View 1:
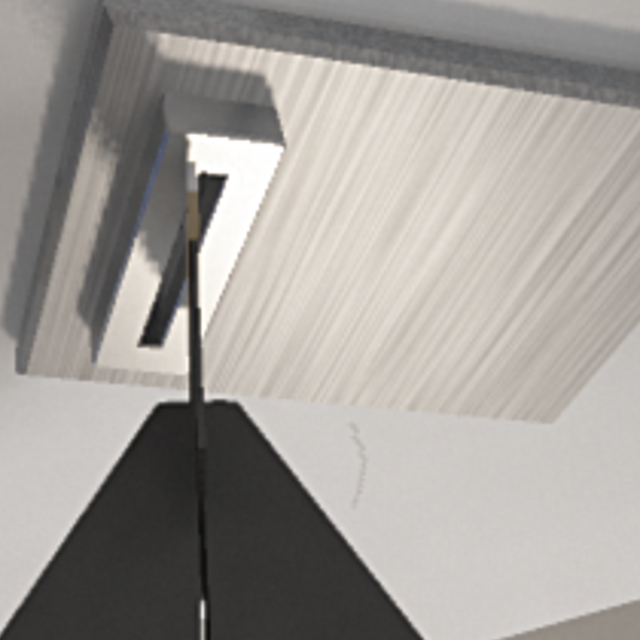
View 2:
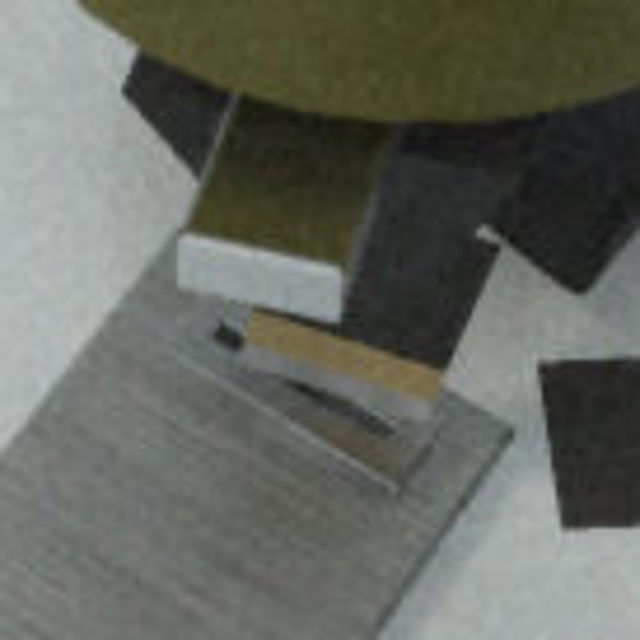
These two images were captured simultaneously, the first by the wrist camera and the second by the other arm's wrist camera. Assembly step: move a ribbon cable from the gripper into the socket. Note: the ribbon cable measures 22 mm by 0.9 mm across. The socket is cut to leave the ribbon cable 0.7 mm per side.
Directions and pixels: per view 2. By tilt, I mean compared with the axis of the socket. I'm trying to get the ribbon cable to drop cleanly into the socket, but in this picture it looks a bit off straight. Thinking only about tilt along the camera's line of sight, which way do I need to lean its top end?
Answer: Toward the camera

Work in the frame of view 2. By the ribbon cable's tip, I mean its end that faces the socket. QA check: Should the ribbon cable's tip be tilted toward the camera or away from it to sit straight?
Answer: The tip should be tilted 4.7° away from the camera.

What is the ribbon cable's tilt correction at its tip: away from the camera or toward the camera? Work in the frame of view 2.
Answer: The tip needs 4.7° away from the camera.

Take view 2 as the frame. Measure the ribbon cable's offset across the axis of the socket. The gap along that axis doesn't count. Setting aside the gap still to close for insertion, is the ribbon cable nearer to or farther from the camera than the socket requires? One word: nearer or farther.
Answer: nearer

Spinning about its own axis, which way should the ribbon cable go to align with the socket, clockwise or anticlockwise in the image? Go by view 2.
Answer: It should go clockwise.

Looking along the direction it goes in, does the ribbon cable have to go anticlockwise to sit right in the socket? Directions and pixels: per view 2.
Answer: No

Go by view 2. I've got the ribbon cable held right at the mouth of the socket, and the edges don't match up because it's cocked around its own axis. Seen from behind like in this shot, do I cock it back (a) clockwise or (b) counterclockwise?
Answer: a

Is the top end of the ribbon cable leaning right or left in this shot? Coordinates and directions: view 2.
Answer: Right.

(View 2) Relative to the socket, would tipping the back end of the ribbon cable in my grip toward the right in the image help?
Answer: No

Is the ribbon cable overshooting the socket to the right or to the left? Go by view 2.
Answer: right
